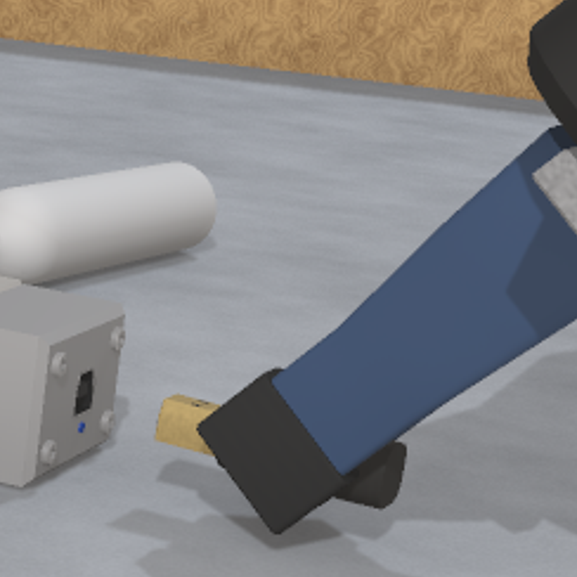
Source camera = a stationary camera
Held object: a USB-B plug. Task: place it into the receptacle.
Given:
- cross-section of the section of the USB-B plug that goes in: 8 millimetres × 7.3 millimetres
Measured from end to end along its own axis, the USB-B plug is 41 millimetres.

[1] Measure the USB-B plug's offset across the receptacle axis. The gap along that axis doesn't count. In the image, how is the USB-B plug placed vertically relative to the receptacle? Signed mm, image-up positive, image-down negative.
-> -1 mm
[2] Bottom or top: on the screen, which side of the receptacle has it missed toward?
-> bottom
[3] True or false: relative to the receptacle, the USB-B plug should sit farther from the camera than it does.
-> True
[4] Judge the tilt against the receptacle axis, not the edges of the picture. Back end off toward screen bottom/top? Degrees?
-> Toward screen bottom, 2.5°
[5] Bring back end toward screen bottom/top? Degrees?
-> Toward screen top, 2.5°
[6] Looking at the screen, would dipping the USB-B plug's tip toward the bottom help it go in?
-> Yes
